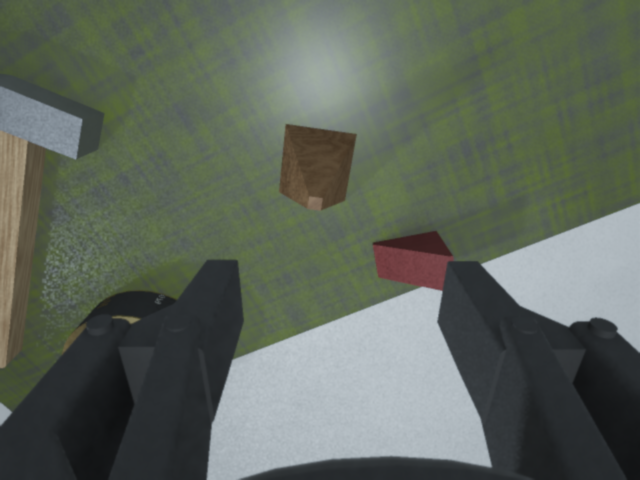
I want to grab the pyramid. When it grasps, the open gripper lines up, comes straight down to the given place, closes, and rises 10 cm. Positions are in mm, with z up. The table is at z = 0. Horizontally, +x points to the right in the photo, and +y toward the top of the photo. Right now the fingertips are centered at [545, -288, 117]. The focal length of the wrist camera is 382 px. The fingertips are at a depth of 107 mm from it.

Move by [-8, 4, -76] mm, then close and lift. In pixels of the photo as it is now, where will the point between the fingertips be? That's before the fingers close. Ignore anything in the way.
[315, 191]

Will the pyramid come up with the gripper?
Yes.

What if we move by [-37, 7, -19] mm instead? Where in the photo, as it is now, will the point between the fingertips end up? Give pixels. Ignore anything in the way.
[221, 241]

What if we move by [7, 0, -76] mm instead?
[348, 199]

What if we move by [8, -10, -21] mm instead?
[360, 283]

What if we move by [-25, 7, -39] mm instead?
[268, 217]
